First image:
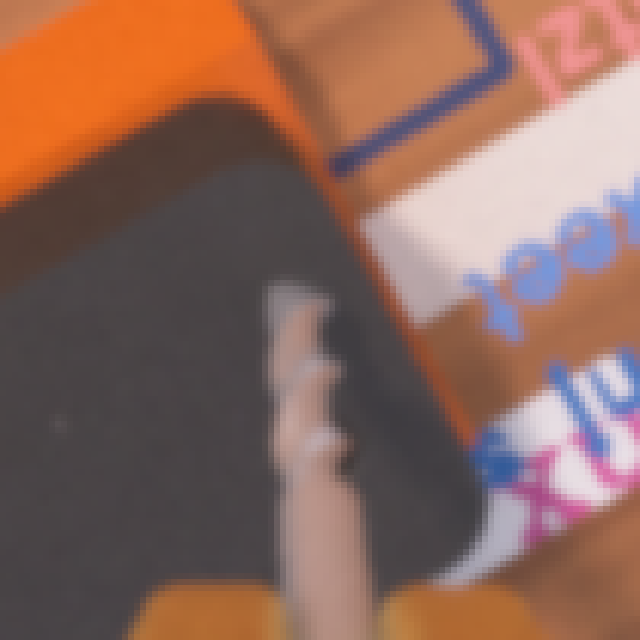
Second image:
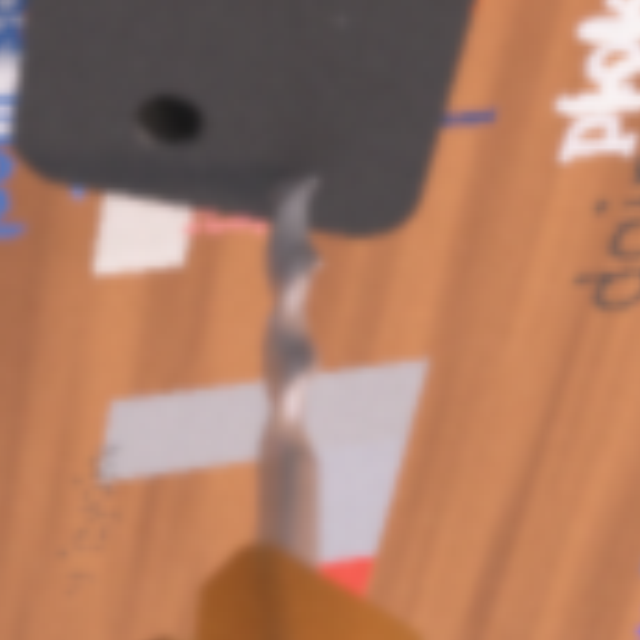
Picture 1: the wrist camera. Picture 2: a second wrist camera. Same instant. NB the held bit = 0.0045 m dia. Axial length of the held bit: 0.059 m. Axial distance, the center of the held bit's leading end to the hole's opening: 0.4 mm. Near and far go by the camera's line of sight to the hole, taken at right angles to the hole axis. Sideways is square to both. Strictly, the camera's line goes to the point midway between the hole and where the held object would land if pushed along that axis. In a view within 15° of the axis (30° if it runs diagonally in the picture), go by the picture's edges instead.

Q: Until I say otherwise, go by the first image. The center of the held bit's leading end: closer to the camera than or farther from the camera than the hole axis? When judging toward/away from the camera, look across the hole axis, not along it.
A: closer
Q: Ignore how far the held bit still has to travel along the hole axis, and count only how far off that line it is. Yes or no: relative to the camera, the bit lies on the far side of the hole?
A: No
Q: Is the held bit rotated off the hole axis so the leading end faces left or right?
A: right
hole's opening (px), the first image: (319, 457)
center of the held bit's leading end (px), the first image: (299, 301)
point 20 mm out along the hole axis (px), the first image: (378, 578)
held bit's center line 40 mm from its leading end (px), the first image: (324, 569)
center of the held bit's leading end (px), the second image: (293, 187)
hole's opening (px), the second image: (169, 123)
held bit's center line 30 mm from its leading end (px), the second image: (288, 449)
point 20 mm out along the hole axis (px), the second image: (137, 310)
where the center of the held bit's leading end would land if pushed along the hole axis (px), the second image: (294, 183)
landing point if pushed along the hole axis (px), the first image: (298, 299)
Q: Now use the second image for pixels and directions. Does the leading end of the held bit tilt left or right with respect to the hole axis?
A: left
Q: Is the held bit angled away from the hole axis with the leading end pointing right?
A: no
